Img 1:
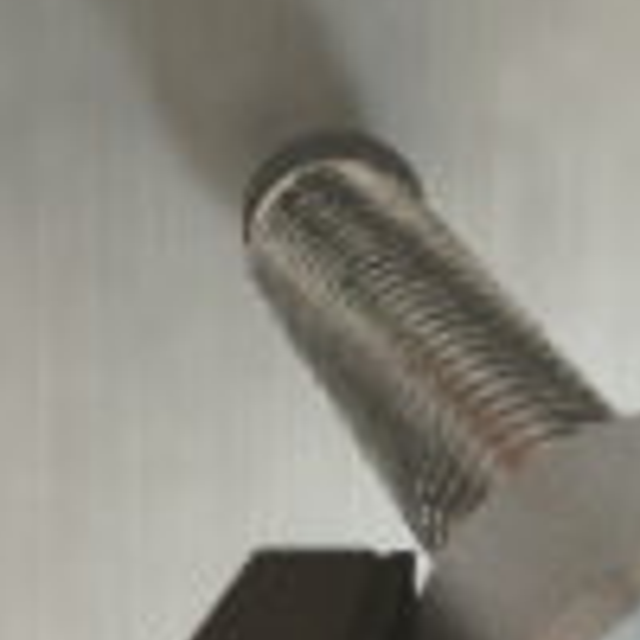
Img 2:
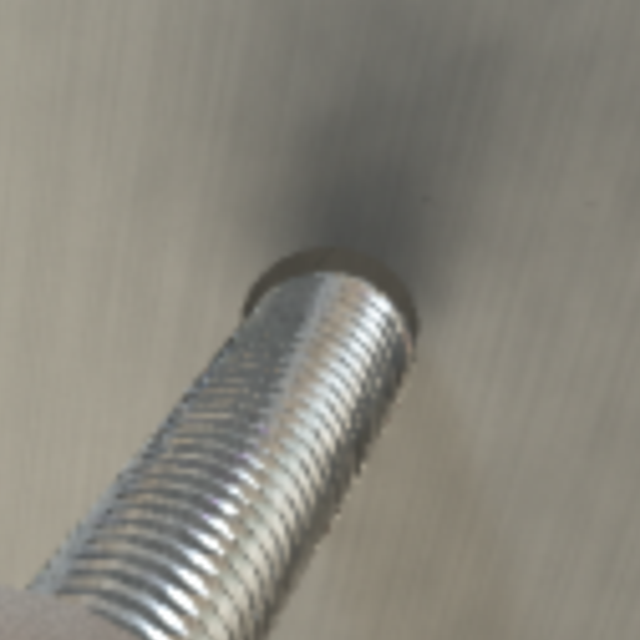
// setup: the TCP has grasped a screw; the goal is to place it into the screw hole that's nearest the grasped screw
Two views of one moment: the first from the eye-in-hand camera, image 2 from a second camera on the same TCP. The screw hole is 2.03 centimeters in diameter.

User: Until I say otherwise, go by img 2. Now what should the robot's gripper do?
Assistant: Tilt the screw's back end 7.8 degrees right and 2.7 degrees to the far side, pivoting on its tip. Move the screw 0.1 cm left and 0.1 cm to the far side. Then guide it straight in.
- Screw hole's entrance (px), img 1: (335, 220)
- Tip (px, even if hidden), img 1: (336, 243)
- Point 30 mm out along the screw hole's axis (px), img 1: (367, 295)
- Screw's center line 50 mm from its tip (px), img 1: (469, 415)
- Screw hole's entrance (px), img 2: (327, 329)
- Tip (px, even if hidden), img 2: (327, 353)
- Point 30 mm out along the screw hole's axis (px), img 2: (293, 449)
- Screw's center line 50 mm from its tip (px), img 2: (198, 542)
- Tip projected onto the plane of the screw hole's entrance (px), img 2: (335, 325)
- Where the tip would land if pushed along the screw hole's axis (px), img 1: (328, 226)
